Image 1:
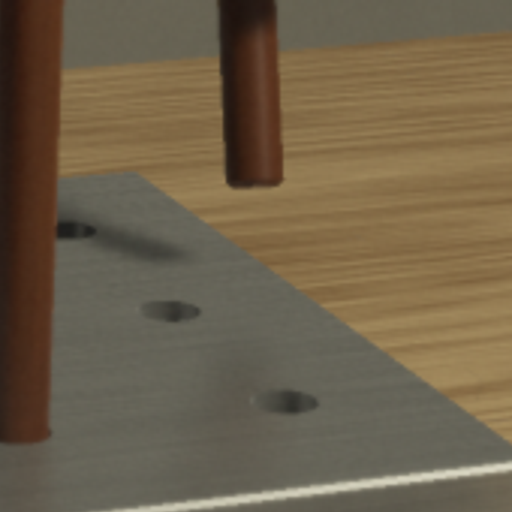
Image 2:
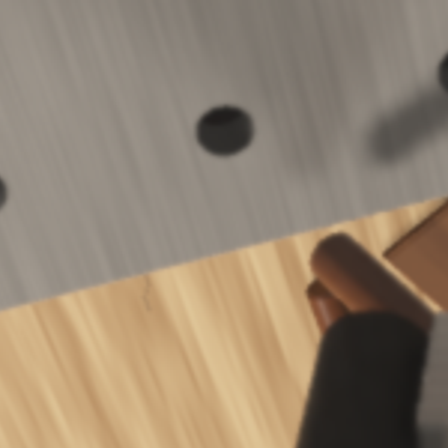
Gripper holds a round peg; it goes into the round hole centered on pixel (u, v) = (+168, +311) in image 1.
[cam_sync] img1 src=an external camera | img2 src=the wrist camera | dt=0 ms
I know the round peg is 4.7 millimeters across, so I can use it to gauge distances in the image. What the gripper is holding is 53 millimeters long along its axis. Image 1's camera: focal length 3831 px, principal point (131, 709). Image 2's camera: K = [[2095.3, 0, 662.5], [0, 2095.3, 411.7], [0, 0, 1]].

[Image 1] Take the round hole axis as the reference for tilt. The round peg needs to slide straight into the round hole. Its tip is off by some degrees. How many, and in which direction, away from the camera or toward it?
21 degrees, toward the camera.
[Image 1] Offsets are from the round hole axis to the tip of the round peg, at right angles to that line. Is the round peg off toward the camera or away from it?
away
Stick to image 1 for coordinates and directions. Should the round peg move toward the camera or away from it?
toward
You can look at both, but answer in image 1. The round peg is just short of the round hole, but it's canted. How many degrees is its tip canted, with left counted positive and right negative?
-6°
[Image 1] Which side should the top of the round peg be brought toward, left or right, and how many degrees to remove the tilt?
Right, 6°
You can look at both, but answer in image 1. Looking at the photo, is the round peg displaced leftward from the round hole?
No
